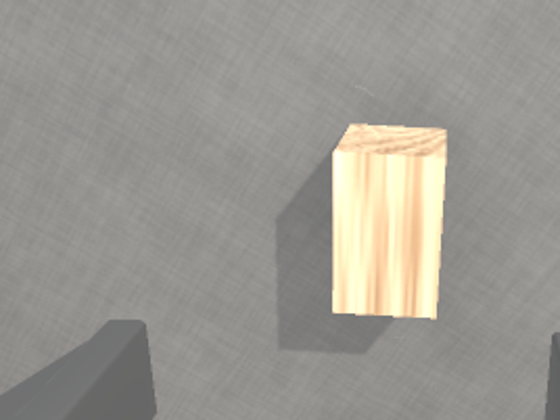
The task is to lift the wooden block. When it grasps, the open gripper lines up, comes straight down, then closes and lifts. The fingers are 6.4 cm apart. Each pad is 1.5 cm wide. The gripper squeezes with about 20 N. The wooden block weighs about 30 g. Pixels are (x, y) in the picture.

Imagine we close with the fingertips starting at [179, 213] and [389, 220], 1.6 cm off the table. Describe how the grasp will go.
A finger hits the wooden block on the way in.
